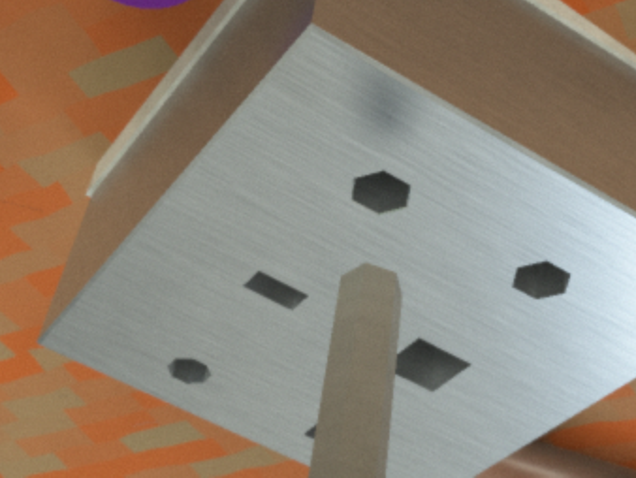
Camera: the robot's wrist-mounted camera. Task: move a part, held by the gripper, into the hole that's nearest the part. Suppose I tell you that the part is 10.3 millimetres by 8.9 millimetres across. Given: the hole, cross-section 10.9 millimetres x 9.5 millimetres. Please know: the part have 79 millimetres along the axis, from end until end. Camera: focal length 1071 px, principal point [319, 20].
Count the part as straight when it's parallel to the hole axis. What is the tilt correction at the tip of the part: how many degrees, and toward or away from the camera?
7° toward the camera
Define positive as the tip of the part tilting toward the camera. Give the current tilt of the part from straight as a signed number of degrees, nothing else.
-7
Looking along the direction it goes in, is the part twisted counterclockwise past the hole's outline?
Yes.
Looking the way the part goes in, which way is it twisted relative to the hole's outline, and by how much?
Counterclockwise, 16°
